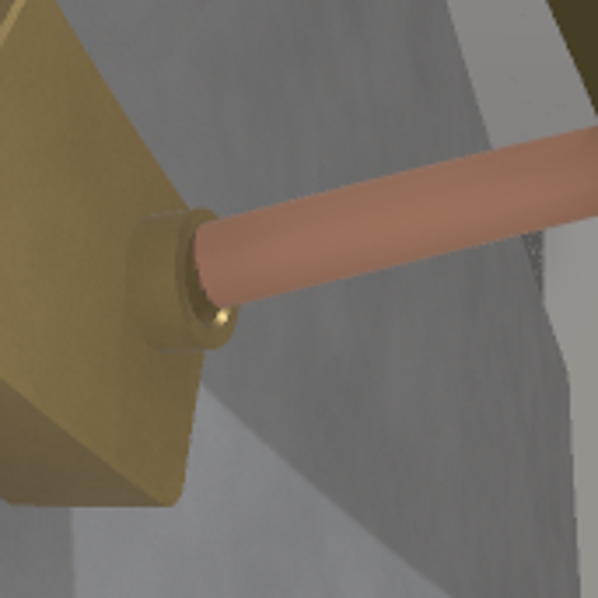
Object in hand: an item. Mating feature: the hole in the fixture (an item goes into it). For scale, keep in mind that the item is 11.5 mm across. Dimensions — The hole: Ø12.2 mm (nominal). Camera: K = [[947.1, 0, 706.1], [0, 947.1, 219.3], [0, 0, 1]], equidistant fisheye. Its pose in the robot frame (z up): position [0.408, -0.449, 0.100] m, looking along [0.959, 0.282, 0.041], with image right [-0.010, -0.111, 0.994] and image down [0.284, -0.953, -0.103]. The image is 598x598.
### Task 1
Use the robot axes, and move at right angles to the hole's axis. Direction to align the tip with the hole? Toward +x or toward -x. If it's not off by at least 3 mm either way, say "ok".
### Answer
+x

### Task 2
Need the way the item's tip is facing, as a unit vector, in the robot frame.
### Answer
[-0.08, -0.16, -0.98]

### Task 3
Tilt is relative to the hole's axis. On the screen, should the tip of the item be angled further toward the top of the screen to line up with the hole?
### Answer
Yes

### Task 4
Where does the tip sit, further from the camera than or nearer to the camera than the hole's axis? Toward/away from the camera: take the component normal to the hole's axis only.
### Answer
Nearer

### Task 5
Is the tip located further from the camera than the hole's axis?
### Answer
No

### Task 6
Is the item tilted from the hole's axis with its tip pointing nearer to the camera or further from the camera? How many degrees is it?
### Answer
Nearer, 7 deg

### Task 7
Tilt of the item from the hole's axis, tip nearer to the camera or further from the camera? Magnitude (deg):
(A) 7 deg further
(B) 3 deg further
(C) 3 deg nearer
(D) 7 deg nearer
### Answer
D

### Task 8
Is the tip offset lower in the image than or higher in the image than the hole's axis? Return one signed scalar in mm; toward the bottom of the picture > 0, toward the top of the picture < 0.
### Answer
-1

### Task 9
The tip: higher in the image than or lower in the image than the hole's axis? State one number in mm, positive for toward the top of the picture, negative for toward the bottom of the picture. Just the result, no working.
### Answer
1
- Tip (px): (208, 267)
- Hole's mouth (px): (209, 278)
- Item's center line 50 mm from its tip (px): (572, 176)
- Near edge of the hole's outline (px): (188, 280)
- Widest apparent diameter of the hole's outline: 90 px
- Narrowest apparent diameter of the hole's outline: 40 px
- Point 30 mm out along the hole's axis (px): (414, 257)
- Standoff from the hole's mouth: 2 mm
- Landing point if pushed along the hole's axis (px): (194, 268)
